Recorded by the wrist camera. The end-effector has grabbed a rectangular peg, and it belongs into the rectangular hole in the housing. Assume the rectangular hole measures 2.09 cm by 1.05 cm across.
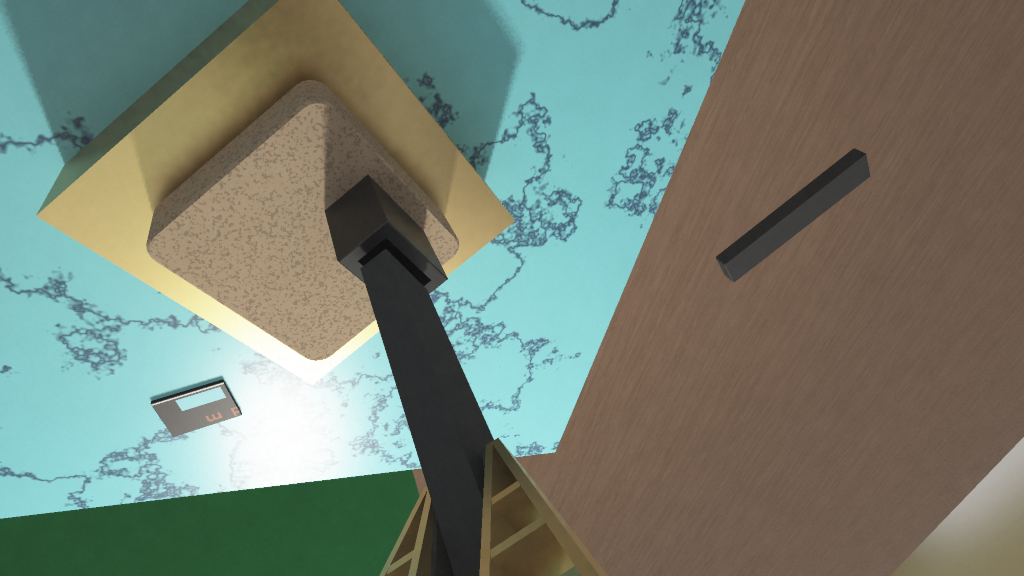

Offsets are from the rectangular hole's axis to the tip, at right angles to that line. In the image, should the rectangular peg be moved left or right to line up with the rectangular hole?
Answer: Right

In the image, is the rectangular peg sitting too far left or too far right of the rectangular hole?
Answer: Left

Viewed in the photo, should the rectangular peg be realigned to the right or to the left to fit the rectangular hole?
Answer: Right

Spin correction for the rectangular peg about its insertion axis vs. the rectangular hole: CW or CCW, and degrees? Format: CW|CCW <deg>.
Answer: CCW 2

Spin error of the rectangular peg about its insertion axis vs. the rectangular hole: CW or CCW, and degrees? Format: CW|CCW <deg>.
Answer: CW 2
